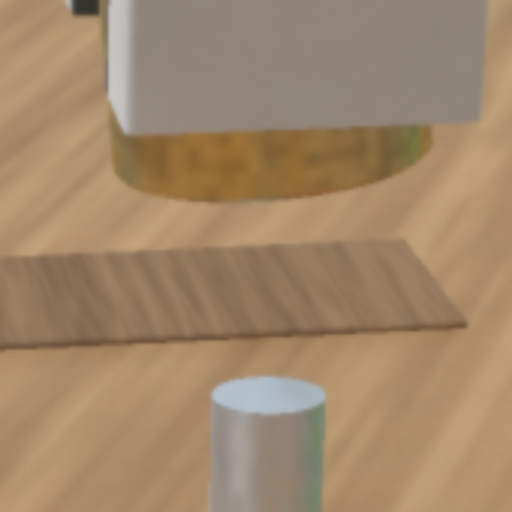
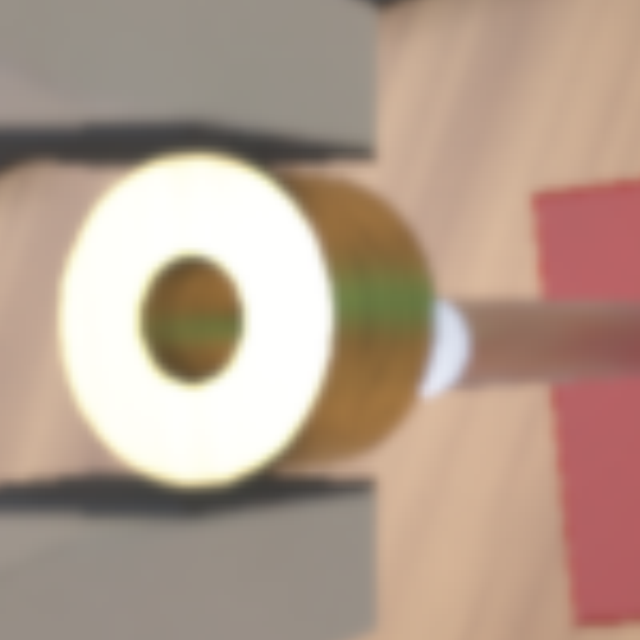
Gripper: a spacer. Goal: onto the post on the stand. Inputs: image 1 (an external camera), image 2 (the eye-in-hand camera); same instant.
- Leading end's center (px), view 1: [272, 158]
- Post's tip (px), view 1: [268, 395]
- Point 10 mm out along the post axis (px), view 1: [273, 224]
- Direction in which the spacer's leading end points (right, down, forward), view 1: [0.11, 0.90, 0.42]
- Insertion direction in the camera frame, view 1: [0.03, 0.90, 0.42]
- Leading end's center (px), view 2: [316, 320]
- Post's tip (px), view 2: [423, 344]
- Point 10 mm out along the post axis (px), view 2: [343, 346]
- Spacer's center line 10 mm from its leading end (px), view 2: [205, 319]
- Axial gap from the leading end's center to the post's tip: 13.3 mm
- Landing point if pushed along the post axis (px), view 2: [424, 320]
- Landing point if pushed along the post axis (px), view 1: [266, 385]

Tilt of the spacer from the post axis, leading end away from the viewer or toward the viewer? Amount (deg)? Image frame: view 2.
Toward, 5°
